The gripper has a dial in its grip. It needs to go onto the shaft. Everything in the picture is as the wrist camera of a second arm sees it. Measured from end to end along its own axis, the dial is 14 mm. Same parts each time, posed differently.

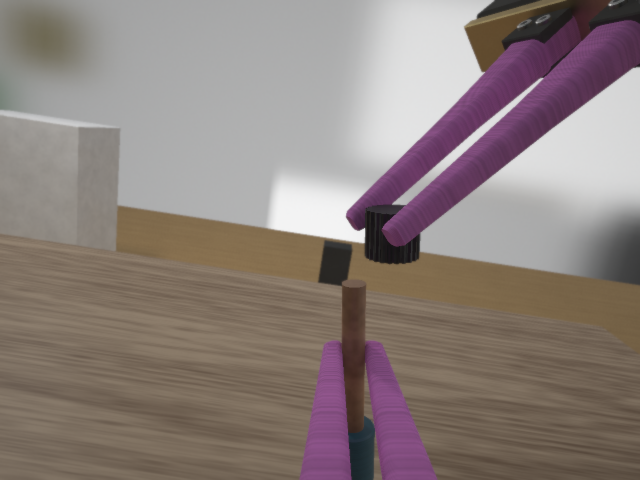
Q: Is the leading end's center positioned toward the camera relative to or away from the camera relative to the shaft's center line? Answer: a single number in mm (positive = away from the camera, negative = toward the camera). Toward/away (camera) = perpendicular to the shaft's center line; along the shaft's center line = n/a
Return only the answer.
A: +6.6
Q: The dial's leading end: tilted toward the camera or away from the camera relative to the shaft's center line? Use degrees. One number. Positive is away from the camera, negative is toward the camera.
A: 0.0
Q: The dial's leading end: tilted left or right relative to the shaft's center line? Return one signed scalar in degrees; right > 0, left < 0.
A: 0.0
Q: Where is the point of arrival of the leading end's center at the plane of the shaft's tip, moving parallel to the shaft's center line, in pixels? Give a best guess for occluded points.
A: (391, 277)

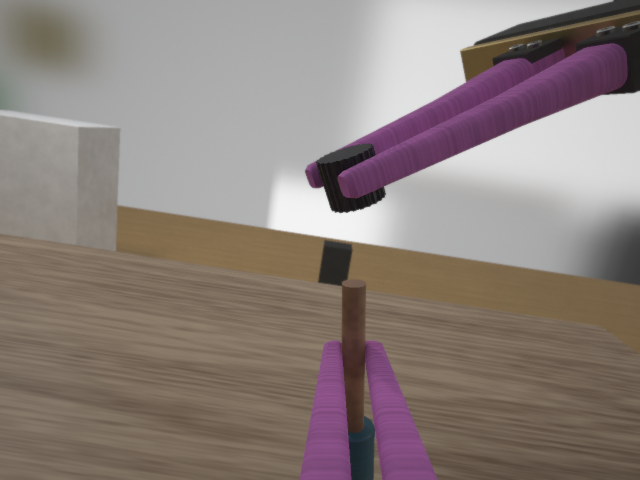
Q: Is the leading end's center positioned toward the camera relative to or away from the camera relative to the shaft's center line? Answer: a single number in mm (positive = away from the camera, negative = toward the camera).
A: +2.9
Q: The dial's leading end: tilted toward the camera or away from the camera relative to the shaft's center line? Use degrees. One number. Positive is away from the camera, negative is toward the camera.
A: +8.2
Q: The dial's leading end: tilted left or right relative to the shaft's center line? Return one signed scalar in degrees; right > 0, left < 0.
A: +16.0
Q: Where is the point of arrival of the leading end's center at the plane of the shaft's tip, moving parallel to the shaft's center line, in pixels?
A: (357, 280)

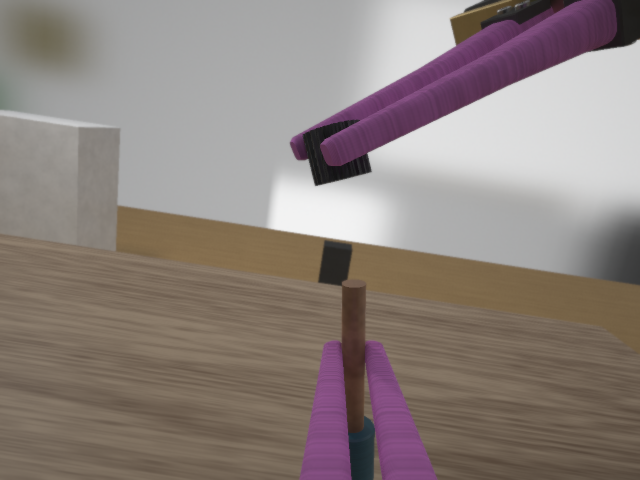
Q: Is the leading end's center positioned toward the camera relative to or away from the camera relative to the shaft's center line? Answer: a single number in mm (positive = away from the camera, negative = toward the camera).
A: +1.2
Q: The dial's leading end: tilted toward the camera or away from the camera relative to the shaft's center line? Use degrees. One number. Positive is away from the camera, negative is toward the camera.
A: -7.5
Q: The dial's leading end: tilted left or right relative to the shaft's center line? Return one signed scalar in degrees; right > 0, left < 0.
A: +13.9
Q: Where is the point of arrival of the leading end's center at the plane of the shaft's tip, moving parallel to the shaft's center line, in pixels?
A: (343, 281)

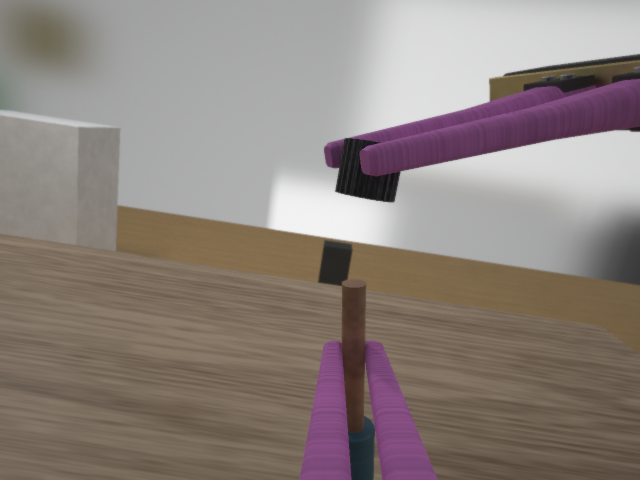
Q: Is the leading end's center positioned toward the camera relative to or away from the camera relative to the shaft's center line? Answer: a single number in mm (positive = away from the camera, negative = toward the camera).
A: -3.1
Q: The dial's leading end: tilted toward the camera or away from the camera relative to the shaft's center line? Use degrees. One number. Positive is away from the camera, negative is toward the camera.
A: -5.5
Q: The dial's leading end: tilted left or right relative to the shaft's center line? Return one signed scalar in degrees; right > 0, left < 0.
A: -10.0
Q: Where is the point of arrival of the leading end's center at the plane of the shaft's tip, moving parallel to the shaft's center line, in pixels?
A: (363, 287)

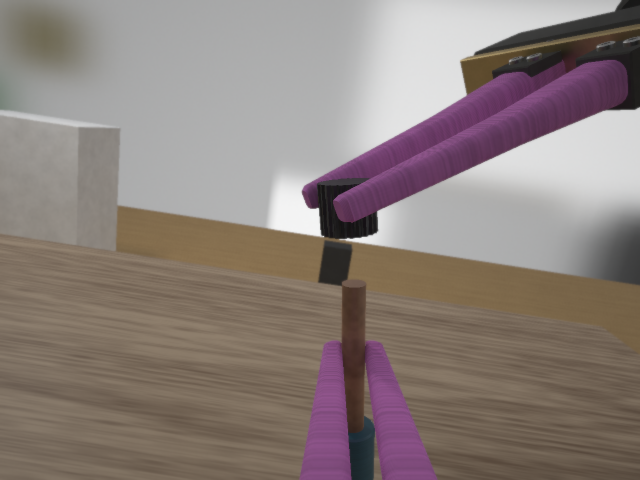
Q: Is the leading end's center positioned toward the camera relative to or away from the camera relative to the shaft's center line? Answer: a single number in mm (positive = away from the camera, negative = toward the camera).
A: -0.7
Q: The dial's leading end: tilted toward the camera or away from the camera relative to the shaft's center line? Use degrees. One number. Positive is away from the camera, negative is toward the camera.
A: -0.4
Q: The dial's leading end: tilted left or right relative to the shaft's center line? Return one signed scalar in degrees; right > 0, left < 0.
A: +3.6
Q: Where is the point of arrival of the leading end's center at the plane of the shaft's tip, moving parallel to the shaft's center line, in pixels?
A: (348, 284)

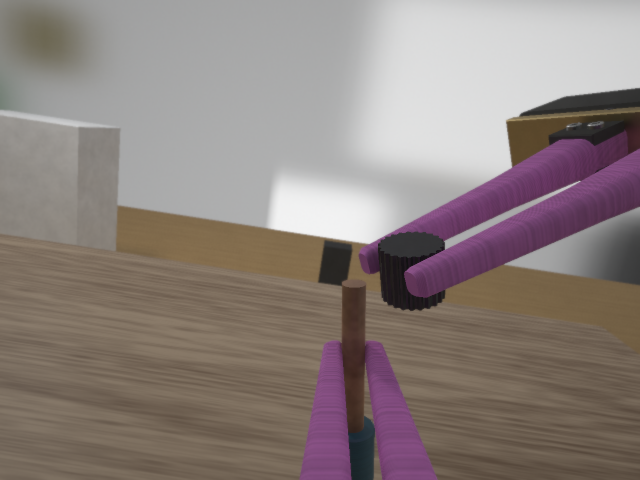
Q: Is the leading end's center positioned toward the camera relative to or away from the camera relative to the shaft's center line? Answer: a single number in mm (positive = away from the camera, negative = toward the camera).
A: -12.6
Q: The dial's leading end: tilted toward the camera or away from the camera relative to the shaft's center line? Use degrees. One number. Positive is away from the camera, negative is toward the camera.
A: +8.5
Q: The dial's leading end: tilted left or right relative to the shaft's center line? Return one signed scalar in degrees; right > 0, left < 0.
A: +5.0
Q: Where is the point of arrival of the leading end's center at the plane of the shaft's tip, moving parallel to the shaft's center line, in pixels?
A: (412, 302)

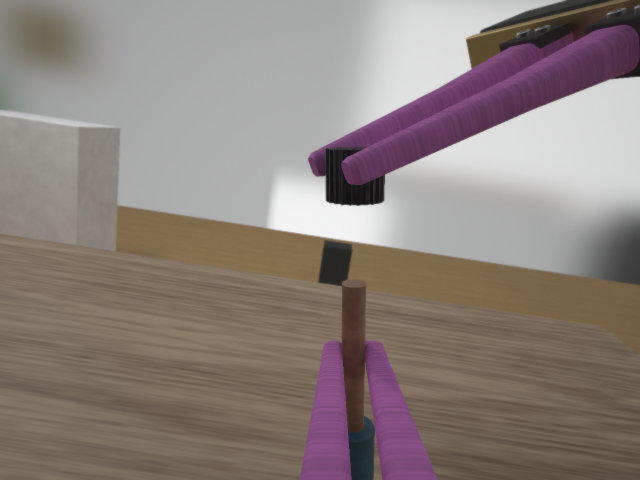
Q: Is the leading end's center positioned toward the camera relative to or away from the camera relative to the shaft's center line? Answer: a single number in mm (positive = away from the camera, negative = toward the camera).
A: 0.0
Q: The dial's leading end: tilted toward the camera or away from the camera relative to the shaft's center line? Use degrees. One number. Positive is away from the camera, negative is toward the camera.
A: 0.0
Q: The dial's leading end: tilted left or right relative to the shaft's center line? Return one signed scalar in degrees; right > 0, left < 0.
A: 0.0
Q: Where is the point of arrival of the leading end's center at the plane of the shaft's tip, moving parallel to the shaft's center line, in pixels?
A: (354, 283)
